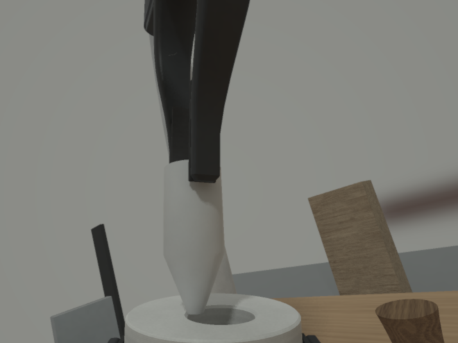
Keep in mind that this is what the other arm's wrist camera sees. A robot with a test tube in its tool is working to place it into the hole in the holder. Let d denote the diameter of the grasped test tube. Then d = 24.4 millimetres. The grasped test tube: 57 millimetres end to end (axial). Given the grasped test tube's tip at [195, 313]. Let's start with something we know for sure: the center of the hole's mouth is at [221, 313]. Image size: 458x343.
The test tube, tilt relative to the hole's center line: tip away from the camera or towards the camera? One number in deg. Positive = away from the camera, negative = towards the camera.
-5

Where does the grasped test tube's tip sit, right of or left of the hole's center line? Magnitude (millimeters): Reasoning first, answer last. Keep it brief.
Tip at [195, 313], hole at [221, 313]
Gap along the axis ≈ 0.5 mm
Pushed straight in, it lands at [195, 314]
Its miss has a component of 25.4 px left
Scale that way ≈ 2.63 px/mm
Offset = 25.4 / 2.63 = 9.7 mm
So: Left, 9.7 mm
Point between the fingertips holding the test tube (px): [191, 186]
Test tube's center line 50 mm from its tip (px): [192, 185]
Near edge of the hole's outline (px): [222, 324]
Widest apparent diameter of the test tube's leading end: 16 px
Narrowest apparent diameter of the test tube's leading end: 3 px
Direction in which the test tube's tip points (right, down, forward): [0.04, 0.97, -0.24]
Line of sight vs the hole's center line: 76°
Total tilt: 5°
